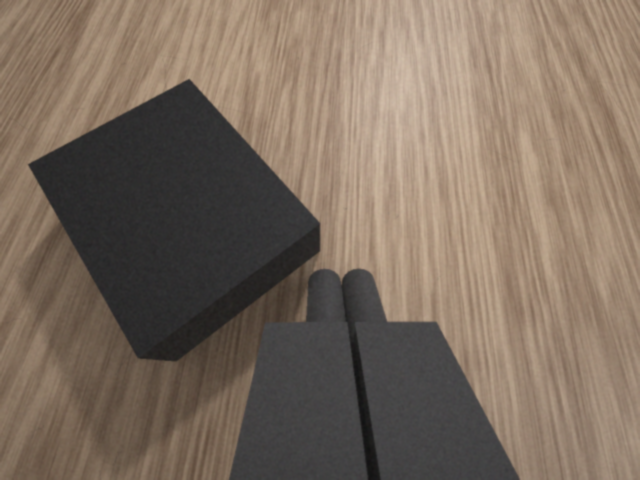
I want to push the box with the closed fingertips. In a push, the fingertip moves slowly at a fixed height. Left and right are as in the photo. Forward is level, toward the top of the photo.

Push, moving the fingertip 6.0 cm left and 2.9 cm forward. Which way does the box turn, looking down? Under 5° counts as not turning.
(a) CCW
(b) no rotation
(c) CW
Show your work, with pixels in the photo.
The push goes from (341, 288) to (204, 224).
In the photo, it goes mostly left.
The center of mass is at (183, 210). Projected to the push's height, it's at (187, 215).
The push's line passes through the center of mass.
Pushing left, through the center of mass, slides it with almost no turn.
Answer: b
